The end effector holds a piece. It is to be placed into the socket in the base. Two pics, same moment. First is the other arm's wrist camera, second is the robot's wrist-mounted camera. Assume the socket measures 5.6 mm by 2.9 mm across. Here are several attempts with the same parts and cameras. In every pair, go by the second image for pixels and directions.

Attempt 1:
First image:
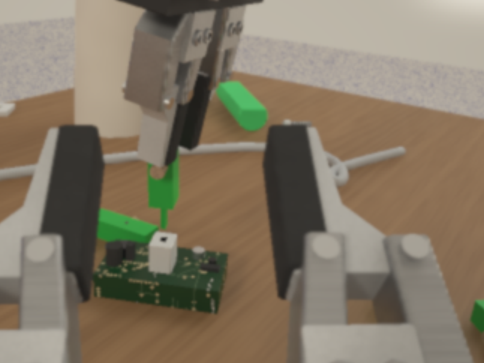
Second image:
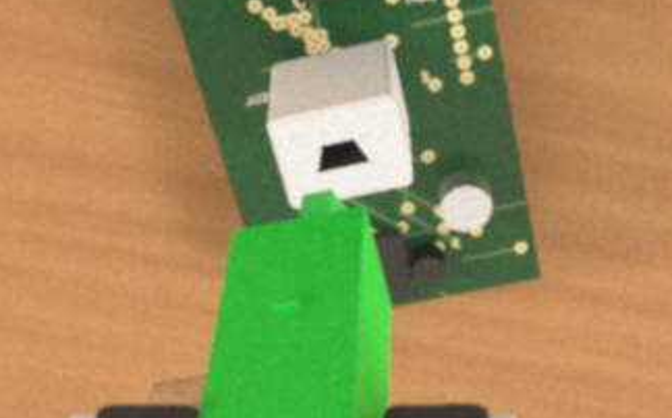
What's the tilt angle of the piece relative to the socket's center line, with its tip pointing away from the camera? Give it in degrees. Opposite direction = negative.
0

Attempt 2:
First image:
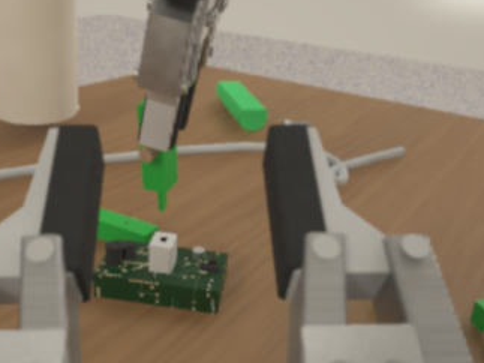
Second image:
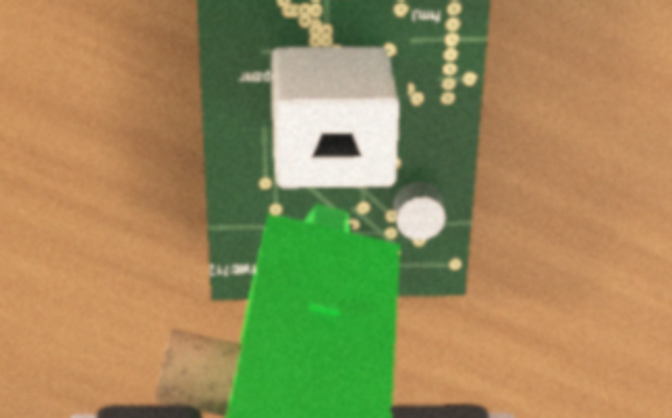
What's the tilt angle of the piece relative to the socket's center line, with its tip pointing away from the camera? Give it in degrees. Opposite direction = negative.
4
